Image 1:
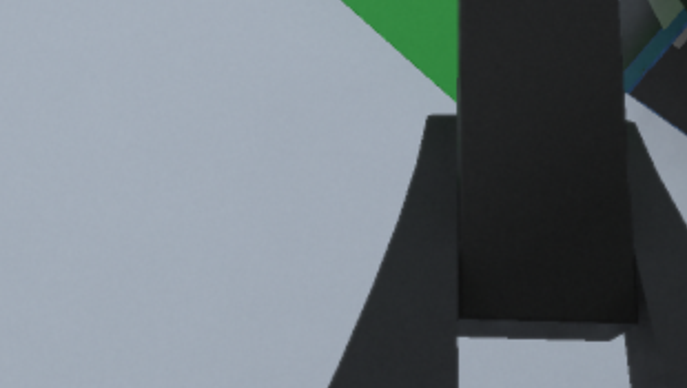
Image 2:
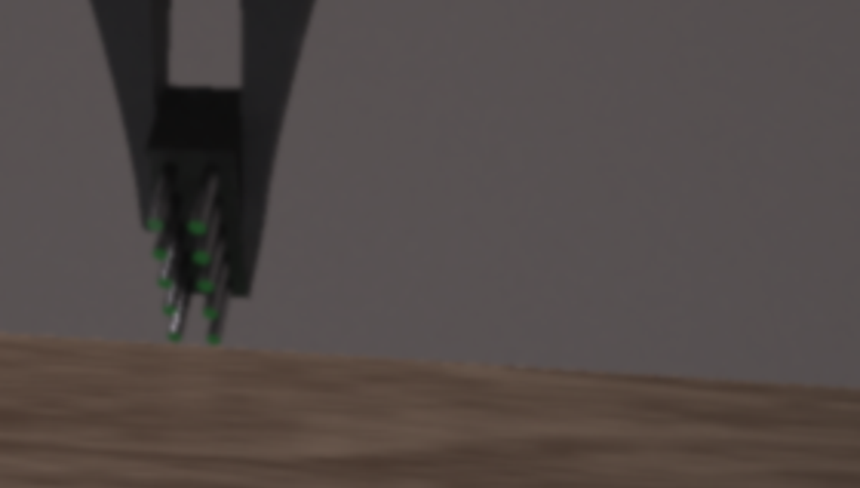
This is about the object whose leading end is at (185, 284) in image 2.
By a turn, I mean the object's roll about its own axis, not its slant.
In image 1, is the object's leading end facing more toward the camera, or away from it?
away
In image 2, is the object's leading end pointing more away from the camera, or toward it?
toward
